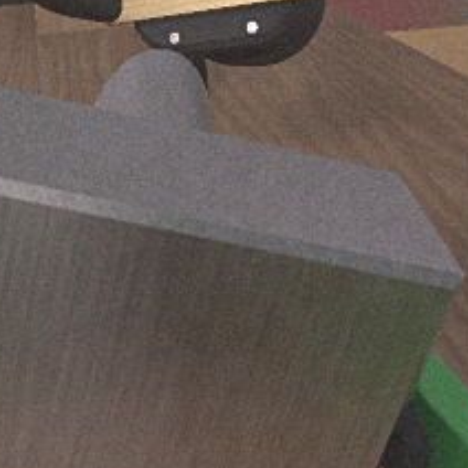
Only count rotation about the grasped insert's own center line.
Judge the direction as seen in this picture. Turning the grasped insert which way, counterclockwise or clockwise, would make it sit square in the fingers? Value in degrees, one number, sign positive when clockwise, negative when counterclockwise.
-12
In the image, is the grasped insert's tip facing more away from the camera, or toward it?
Away
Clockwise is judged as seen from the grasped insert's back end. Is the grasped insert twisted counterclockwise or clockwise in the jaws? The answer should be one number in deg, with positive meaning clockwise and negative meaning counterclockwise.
12
